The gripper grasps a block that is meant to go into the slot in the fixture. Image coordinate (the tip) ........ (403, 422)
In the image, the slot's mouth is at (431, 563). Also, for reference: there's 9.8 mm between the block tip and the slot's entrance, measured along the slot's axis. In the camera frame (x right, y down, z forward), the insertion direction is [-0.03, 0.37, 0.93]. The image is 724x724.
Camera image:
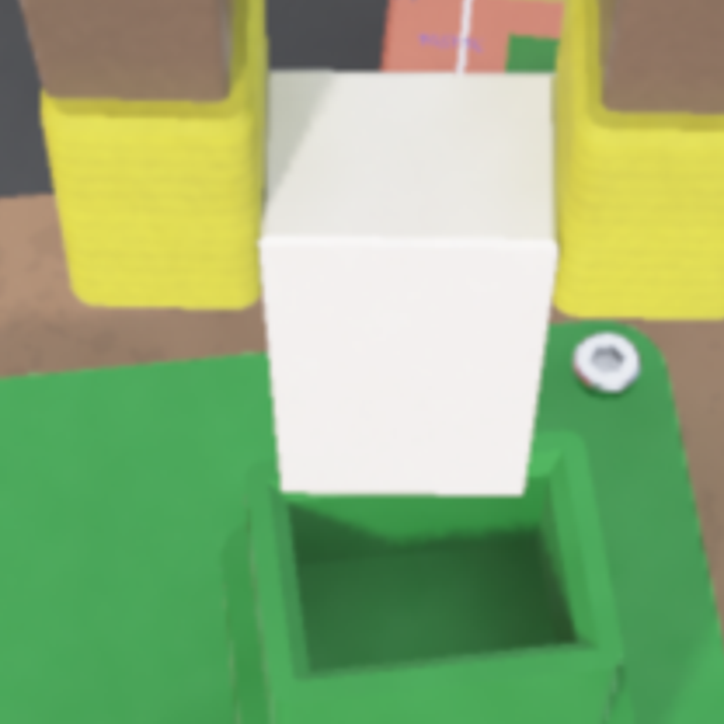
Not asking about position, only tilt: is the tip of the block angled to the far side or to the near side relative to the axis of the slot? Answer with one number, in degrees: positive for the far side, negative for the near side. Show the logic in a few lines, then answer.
If it were straight, the block would be seen about 32° from end-on
It's seen about 26° from end-on
Its back end leans 32 - 26 = 6° to the near side, so its tip points to the far side
=> 6
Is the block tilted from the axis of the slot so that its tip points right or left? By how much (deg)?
1 degree right
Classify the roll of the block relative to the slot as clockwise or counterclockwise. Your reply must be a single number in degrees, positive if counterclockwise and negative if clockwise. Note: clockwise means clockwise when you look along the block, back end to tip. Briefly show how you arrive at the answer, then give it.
Across its tip, its midline runs from (284, 420) to (521, 423)
Matched to the slot, that would run from (285, 436) to (520, 408)
So it's rolled about 8° clockwise
=> -8
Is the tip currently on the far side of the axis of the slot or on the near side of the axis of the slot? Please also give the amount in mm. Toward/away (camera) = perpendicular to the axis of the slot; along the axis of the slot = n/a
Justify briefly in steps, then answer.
Tip at (403, 422), slot at (431, 563)
Gap along the axis ≈ 9.8 mm
Pushed straight in, it lands at (399, 503)
Its miss has a component of 57.5 px to the far side
Scale that way ≈ 13.41 px/mm
Offset = 57.5 / 13.41 = 4.3 mm
=> 4.3 mm to the far side
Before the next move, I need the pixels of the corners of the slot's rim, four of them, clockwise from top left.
(286, 493), (549, 466), (579, 634), (309, 664)
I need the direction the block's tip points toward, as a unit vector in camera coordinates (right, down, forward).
[-0.01, 0.26, 0.97]
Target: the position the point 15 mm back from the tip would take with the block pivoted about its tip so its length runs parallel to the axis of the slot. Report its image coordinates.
(410, 276)
